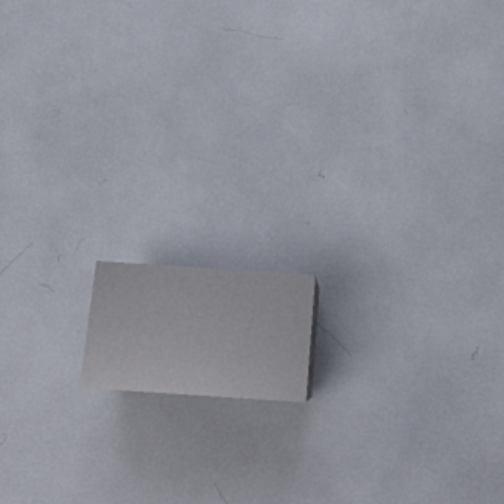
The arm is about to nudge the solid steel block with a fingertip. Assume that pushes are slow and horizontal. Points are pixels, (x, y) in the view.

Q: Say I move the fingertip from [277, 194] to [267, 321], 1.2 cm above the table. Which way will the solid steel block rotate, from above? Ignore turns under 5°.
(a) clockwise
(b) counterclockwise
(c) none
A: a

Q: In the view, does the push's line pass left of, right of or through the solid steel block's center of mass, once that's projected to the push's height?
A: Right of it

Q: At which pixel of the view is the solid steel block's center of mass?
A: [210, 333]
